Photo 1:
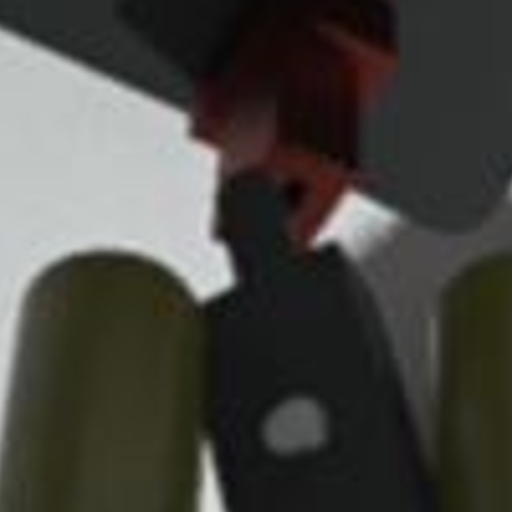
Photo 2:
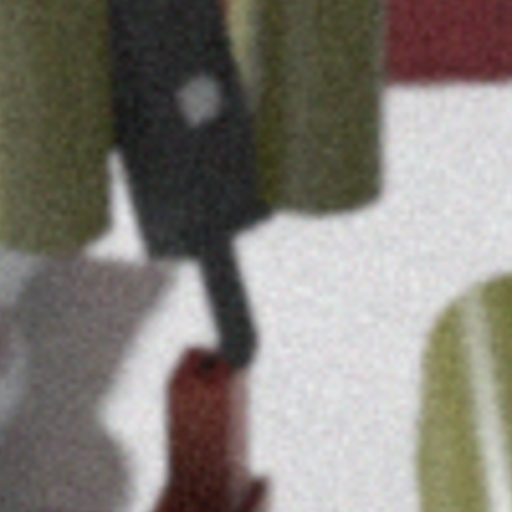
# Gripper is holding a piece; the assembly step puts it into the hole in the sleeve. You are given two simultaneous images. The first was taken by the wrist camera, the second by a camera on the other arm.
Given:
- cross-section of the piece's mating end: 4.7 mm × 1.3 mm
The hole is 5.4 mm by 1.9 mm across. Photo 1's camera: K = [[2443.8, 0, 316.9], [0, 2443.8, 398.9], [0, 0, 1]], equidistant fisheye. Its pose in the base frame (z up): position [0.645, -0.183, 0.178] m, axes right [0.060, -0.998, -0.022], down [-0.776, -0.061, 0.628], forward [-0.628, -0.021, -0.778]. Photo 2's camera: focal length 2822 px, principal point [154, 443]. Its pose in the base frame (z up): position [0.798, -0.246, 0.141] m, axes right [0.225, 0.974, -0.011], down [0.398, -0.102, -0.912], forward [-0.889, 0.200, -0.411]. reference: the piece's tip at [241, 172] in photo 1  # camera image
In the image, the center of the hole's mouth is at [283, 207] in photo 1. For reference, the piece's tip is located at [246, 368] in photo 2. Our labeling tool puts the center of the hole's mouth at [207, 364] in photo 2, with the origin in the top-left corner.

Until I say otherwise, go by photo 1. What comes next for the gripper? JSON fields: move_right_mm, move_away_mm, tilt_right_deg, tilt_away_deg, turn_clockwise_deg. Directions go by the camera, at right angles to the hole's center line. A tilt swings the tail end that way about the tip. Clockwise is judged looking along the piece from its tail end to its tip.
{"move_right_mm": 3.2, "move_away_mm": 3.0, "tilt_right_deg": -13, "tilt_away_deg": -7, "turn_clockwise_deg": -37}
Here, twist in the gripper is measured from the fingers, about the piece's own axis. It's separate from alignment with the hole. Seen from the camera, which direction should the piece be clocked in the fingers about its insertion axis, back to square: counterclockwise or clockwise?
clockwise
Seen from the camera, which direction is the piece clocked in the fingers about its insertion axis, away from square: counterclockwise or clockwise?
counterclockwise
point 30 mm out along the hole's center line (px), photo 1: [268, 479]
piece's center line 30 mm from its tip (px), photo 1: [325, 481]
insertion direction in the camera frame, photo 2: [0.01, 0.91, 0.41]
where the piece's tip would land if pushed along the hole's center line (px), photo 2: [246, 372]
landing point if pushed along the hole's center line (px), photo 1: [241, 169]
